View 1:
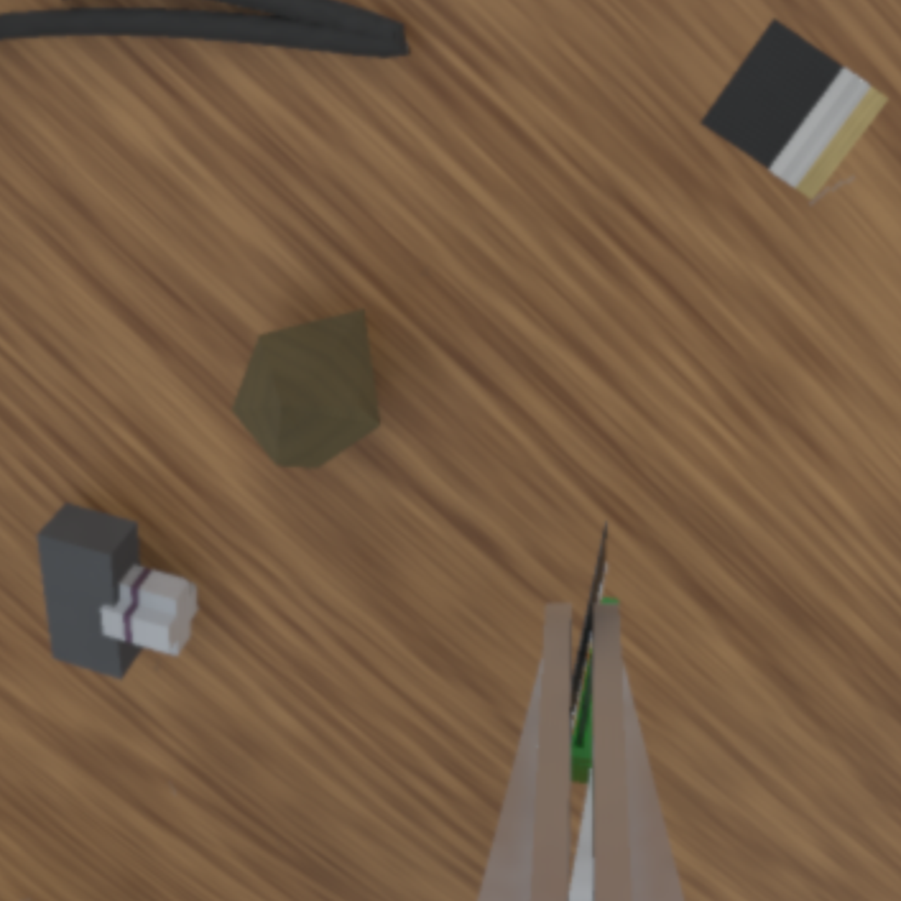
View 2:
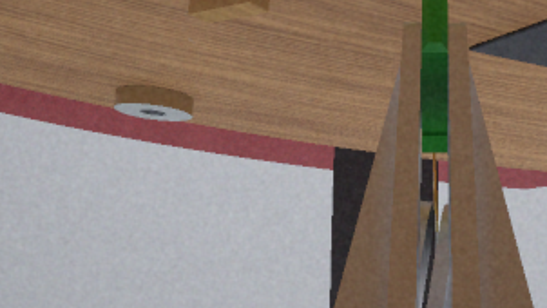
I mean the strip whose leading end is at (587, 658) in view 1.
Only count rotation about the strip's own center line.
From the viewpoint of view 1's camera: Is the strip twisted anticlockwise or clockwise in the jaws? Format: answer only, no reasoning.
clockwise
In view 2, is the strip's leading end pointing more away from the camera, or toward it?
toward
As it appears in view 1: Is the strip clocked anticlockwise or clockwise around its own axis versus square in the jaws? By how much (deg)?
clockwise, 11 degrees
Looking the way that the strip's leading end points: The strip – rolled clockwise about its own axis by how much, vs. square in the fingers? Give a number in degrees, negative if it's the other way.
11
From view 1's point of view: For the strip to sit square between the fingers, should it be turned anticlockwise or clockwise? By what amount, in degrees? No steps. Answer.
anticlockwise, 11 degrees
